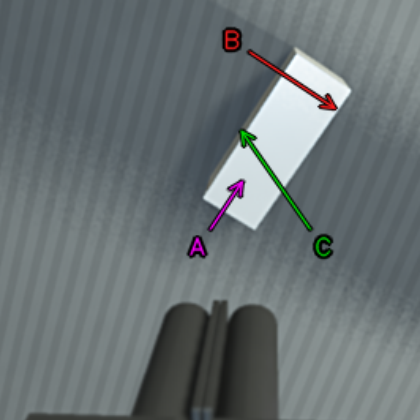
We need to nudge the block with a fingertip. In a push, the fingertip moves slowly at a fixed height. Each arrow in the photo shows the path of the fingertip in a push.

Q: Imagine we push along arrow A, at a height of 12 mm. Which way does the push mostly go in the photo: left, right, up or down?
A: up

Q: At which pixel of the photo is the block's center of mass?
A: [274, 136]

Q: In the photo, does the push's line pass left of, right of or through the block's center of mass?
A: Through it

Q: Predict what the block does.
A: It slides along with almost no turn.
